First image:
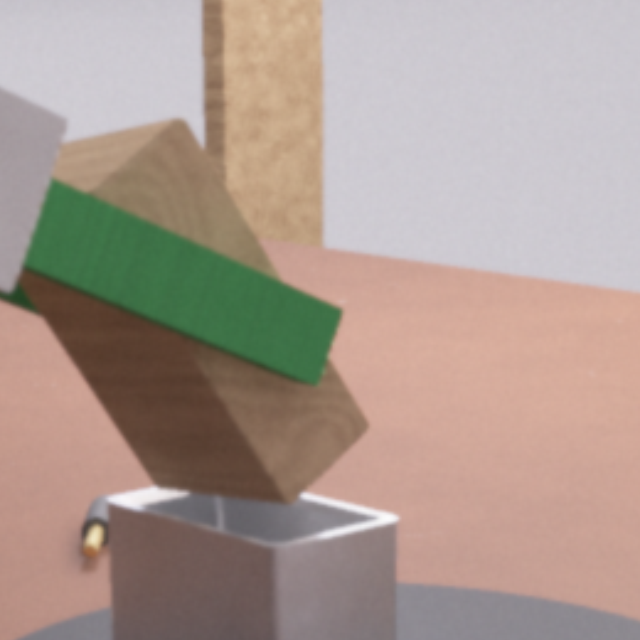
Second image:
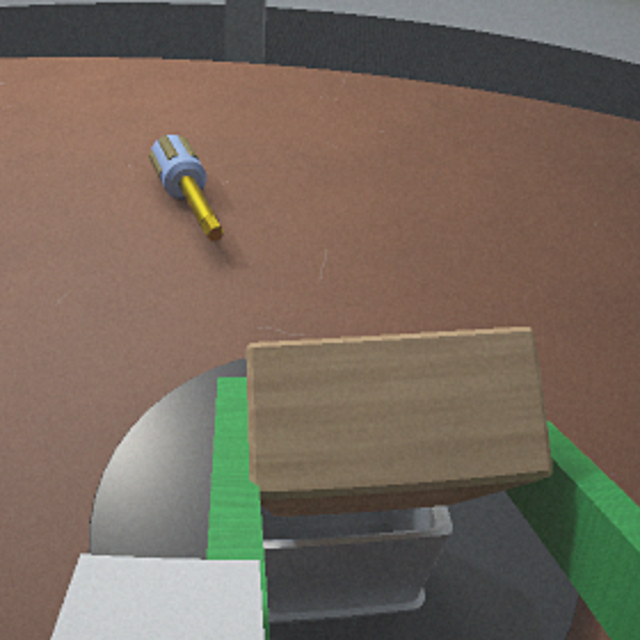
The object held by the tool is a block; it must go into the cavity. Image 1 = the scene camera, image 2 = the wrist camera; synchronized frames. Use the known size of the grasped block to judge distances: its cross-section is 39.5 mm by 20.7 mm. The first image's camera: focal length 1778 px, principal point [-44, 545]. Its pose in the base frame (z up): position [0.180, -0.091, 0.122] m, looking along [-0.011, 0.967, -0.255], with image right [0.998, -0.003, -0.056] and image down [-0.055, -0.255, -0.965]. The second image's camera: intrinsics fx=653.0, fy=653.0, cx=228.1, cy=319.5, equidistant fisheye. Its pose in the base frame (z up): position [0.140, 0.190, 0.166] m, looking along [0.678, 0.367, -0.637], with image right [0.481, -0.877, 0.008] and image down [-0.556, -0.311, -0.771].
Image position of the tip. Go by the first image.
[260, 461]
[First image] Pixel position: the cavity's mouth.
[246, 508]
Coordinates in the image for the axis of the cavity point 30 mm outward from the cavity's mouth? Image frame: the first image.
[243, 335]
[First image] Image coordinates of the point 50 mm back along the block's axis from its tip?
[107, 221]
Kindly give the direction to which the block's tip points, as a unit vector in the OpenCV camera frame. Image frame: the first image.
[0.55, 0.76, 0.35]
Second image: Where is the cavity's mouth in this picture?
[343, 491]
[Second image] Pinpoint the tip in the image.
[361, 465]
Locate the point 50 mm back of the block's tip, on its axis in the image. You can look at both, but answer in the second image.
[391, 424]
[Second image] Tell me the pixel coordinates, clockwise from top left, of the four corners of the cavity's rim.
[250, 457], [417, 449], [439, 524], [256, 537]
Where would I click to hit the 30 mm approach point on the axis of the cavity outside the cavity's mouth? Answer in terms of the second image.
[364, 400]
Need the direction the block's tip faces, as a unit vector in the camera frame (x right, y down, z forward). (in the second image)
[0.11, 0.33, 0.94]
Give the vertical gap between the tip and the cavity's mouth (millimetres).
8.5 mm
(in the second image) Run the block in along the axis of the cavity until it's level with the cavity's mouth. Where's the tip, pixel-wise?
[355, 487]
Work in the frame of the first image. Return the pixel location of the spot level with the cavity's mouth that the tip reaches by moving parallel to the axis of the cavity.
[261, 510]
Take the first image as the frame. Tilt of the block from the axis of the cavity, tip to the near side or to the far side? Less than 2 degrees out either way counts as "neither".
Far side
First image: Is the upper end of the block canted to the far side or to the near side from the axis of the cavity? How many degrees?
Near side, 15 degrees
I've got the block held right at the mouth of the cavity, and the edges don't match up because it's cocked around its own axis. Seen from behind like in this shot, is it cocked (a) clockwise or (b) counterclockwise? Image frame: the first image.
a
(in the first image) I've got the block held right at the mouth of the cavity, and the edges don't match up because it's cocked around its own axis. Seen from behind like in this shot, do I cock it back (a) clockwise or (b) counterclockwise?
b
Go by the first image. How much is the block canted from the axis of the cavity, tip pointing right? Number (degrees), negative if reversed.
29
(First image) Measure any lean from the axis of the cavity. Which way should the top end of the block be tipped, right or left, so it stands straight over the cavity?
It should be tipped right.
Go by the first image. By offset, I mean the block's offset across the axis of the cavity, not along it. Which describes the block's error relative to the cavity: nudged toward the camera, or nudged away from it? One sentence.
It's nudged toward the camera.
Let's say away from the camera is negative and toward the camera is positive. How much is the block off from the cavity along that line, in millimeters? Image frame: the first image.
+1.8 mm
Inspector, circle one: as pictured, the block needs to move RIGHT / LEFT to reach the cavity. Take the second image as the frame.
Left
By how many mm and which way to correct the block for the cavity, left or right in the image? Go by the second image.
2.6 mm left
